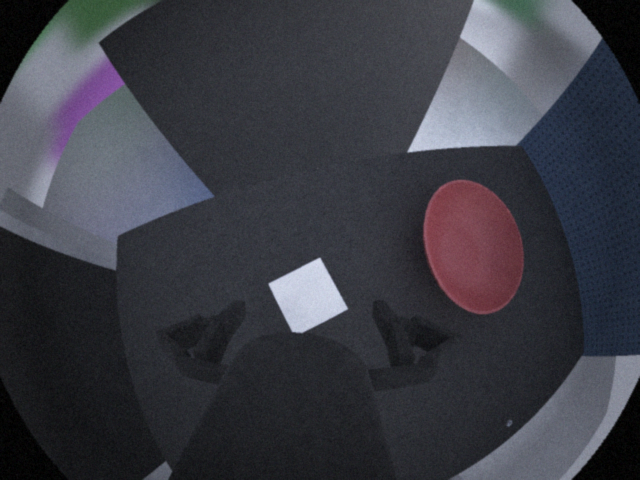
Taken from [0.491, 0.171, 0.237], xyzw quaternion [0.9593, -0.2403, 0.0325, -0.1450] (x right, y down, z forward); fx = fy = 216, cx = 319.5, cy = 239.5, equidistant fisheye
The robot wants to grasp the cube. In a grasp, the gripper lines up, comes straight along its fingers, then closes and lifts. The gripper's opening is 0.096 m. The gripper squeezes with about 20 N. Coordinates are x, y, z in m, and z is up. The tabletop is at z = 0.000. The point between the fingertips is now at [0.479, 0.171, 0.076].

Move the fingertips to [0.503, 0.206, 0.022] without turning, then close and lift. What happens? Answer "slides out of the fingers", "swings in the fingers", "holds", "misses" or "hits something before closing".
holds

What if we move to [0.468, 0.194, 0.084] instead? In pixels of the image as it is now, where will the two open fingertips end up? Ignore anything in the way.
[218, 287] and [345, 289]

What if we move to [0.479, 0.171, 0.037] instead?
[259, 309] and [362, 309]

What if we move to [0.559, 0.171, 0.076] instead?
[338, 261] and [447, 257]
